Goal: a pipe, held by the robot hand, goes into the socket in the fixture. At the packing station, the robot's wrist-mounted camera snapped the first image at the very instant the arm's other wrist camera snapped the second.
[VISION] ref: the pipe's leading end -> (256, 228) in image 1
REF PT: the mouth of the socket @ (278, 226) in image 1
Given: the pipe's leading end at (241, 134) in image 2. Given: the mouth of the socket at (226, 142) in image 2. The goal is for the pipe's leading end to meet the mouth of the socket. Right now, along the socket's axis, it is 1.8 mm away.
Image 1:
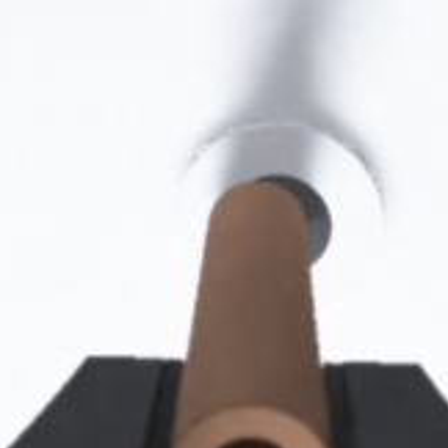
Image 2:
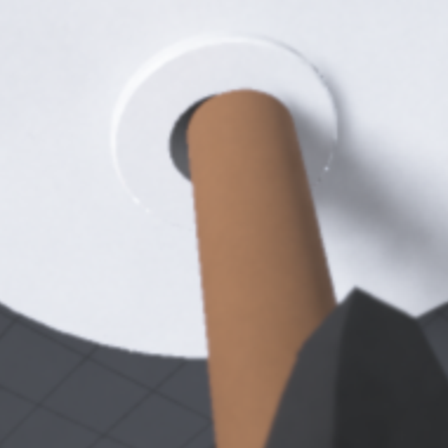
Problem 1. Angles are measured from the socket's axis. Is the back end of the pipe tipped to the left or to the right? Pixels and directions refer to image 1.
right
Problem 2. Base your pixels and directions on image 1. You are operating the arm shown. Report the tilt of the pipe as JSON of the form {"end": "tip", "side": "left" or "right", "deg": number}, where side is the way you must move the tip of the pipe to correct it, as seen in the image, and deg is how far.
{"end": "tip", "side": "right", "deg": 5}
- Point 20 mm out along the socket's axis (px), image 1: (264, 283)
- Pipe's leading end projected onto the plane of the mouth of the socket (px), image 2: (239, 126)
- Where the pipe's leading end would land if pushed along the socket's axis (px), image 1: (257, 223)
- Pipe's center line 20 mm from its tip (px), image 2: (260, 251)
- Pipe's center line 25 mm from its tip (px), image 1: (254, 306)
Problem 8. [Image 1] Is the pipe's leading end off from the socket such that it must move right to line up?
Yes
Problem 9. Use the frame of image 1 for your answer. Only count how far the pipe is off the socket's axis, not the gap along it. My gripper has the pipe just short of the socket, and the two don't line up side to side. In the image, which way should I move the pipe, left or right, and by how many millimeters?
Right, 2.6 mm
